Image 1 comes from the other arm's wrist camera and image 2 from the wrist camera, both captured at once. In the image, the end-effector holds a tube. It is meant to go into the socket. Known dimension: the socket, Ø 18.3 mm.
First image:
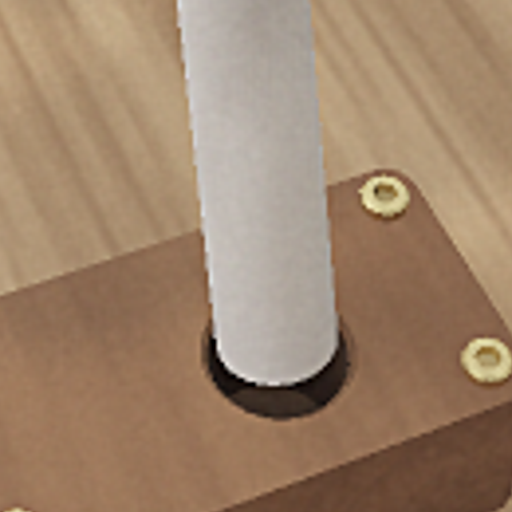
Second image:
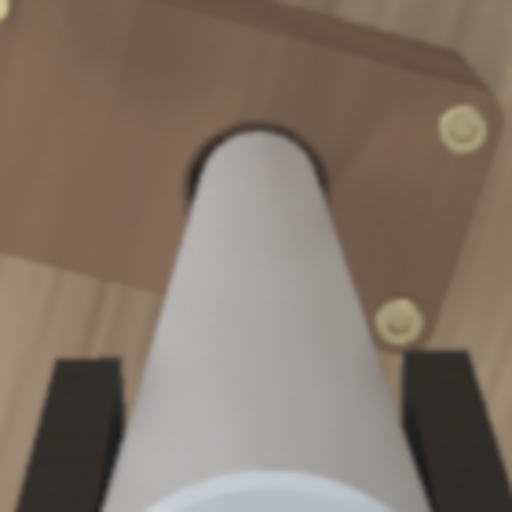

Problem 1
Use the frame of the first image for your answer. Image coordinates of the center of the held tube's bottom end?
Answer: (276, 338)

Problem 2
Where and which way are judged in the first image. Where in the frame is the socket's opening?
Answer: (278, 352)

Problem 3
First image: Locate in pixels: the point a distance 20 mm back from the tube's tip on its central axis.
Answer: (265, 220)

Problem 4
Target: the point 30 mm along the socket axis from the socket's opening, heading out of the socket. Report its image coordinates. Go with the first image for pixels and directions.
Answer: (291, 198)

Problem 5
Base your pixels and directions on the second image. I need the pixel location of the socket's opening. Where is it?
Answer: (255, 193)

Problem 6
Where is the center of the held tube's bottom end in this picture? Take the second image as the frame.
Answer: (258, 190)

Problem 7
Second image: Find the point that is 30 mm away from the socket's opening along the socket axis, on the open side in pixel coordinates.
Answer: (257, 289)

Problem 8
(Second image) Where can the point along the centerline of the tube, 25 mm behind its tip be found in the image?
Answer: (259, 228)

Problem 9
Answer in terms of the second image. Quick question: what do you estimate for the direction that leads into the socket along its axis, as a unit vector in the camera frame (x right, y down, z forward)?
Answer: [-0.01, -0.22, 0.98]

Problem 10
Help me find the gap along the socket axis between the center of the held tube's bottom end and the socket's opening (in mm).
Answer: 2

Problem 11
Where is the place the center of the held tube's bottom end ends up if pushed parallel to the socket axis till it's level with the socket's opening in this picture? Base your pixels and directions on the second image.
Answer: (258, 186)

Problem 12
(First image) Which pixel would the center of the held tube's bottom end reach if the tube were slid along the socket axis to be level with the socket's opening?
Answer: (276, 346)

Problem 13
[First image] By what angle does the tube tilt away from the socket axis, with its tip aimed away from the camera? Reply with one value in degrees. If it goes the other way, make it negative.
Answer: -7

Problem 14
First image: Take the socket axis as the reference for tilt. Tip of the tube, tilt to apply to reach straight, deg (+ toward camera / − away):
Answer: -7°

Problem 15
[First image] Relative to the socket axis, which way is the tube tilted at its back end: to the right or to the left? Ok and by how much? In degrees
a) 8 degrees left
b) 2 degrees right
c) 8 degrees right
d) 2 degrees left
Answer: a

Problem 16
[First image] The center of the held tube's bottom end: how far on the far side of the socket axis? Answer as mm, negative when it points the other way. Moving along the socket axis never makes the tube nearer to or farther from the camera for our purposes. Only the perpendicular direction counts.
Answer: 1

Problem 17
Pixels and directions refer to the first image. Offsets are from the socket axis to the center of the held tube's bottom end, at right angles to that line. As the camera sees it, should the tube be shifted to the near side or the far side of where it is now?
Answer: the near side

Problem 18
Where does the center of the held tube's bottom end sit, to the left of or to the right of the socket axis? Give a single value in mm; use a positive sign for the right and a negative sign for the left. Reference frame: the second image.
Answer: 0

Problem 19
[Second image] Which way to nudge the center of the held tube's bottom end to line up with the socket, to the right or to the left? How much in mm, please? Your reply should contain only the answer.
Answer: 0 mm
